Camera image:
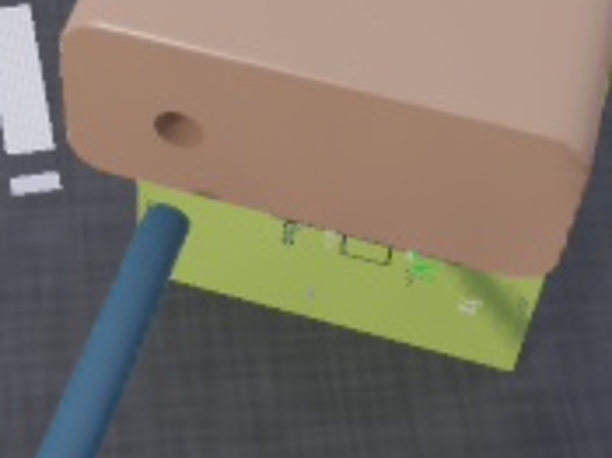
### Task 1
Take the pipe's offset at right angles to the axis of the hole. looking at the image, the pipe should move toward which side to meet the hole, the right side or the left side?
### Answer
the left side

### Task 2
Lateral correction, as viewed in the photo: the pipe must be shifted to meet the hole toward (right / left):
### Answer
Left

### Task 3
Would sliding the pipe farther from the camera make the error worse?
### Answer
Yes

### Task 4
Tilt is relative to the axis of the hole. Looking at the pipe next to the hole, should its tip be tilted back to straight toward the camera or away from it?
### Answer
Its tip should be tilted back toward the camera.
